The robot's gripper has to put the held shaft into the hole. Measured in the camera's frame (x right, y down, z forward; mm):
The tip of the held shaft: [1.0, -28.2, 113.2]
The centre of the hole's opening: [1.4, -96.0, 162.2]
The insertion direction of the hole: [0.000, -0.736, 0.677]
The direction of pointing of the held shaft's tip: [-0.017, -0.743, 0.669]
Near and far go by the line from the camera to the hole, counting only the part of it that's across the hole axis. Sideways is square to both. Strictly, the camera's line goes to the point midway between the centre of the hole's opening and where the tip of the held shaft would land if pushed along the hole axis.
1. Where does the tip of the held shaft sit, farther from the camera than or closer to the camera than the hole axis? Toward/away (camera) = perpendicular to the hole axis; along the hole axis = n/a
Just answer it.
farther
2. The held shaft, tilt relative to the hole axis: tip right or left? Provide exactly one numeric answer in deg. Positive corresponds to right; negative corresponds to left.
-1
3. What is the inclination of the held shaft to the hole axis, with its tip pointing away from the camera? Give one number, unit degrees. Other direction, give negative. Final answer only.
-1
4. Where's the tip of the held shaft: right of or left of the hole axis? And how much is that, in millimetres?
0.6 mm left
